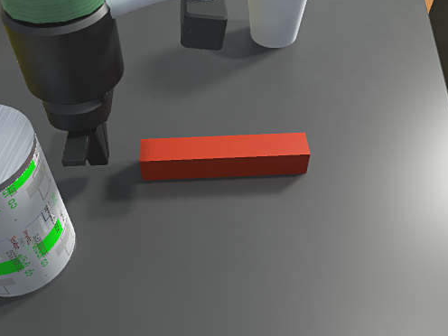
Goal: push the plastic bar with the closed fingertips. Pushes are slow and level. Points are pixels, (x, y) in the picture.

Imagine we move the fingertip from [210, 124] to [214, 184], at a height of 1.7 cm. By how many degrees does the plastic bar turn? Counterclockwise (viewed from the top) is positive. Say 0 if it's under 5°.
38
